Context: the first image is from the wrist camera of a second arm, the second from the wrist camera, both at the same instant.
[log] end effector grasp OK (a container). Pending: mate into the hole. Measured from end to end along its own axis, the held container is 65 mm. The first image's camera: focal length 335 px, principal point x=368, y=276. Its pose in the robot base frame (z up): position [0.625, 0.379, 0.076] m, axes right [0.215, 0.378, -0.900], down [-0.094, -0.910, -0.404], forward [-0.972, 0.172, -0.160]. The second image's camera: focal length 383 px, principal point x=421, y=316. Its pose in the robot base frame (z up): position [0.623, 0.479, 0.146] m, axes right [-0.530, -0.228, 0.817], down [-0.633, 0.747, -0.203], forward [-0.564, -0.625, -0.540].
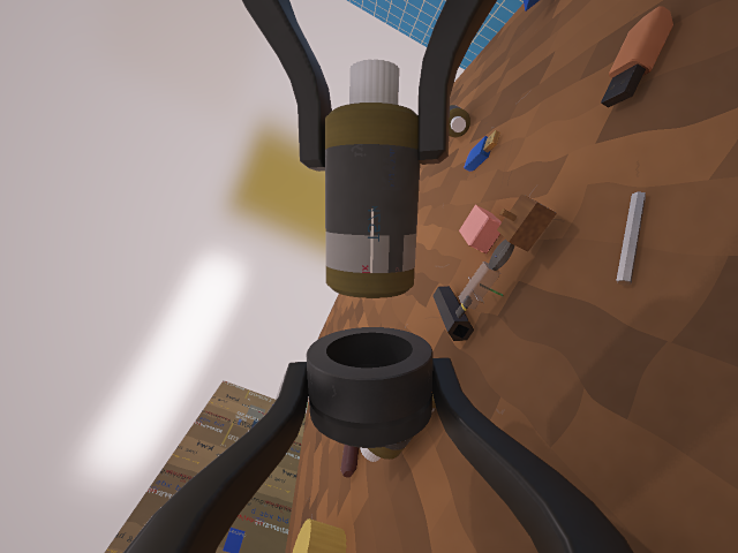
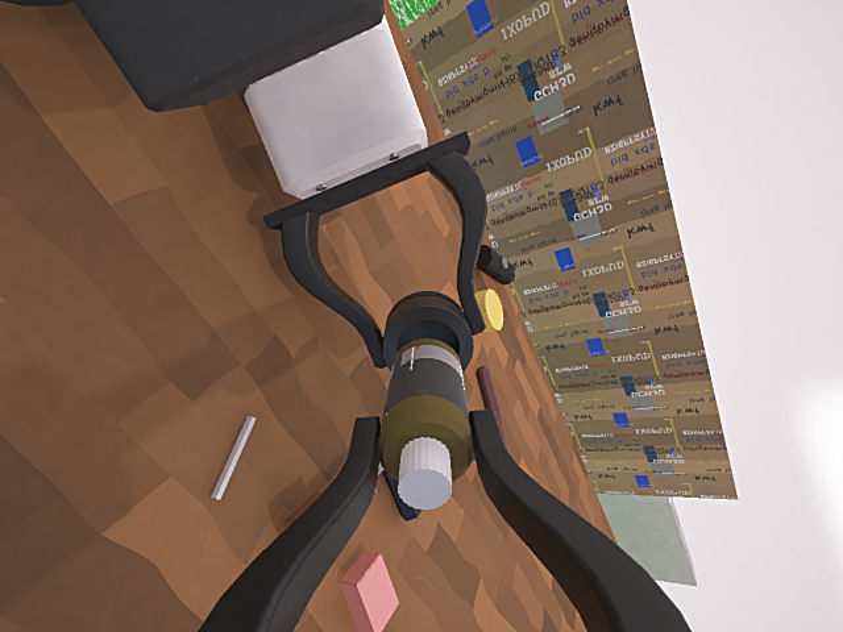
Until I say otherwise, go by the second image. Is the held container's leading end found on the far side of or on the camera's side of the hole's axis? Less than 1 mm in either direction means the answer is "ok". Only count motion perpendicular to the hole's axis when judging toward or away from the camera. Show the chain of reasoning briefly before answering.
The second image: leading end at x=426, y=367, hole at x=428, y=348
The first image: leading end at x=369, y=288, hole at x=369, y=348
Let g be the gap along the axis, d the offset away from the second image's camera, and s the offset to the right in the second image
s ≈ -1.4 mm
In the second image it looks 7.6 mm out along the axis: 0.45 g + 0.89 d + 0.01 s = 7.6
In the first image it looks 19.2 mm out along the axis: 0.92 g + 0.38 d + 0.11 s = 19.2
Solving: g = 22.1 mm, d = -2.6 mm
Final answer: camera's side

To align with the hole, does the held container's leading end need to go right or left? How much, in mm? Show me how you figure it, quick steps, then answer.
Leading end at x=426, y=367, hole at x=428, y=348
Gap along the axis ≈ 22.2 mm
Pushed straight in, it lands at x=424, y=344
Its miss has a component of 3.0 px left
Scale that way ≈ 2.11 px/mm
Offset = 3.0 / 2.11 = 1.4 mm
Final answer: right, 1.4 mm

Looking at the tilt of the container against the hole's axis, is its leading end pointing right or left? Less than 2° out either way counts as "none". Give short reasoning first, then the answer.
Leading end at x=426, y=367
50 mm back along its center line: x=425, y=450
If it were straight, that would be at x=433, y=450
The difference has a component of 8.2 px left
At about 3.37 px/mm, that's 8.2 / 3.37 = 2.4 mm
Its back end leans asin(2.4 / 50) = 3° that way, so its leading end points right
Final answer: right

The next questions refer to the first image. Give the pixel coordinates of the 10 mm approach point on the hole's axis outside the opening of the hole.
x=368, y=320

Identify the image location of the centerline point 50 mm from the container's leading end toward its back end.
x=373, y=124

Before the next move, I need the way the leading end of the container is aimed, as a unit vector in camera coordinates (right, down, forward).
[-0.02, 0.98, 0.21]

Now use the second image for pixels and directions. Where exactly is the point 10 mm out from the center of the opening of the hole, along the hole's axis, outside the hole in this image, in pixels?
x=429, y=358

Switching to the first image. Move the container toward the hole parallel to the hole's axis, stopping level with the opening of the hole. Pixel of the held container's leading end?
x=371, y=351
